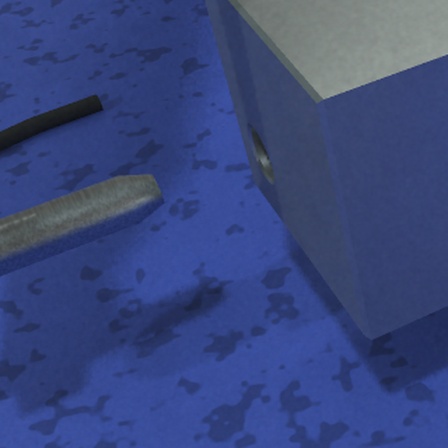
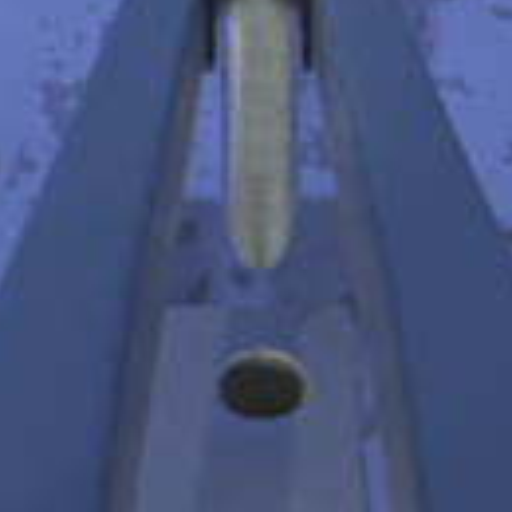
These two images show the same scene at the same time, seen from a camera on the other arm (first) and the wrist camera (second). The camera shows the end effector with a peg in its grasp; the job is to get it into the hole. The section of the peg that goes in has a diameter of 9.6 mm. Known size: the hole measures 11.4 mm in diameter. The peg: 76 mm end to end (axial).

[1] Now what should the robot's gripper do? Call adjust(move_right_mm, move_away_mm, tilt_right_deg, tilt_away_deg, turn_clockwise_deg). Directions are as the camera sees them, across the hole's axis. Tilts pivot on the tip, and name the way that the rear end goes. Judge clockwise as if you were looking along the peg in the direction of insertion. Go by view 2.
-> adjust(0.0, 0.8, 0, 0, 0)
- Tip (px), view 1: (157, 188)
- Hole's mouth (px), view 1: (260, 154)
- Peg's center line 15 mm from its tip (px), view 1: (79, 217)
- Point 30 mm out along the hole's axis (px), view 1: (111, 209)
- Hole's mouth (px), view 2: (261, 383)
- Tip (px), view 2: (260, 253)
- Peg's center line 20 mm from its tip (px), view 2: (259, 113)
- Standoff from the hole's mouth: 20.8 mm
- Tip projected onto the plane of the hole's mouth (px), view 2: (261, 388)
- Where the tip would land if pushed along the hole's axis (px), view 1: (259, 150)
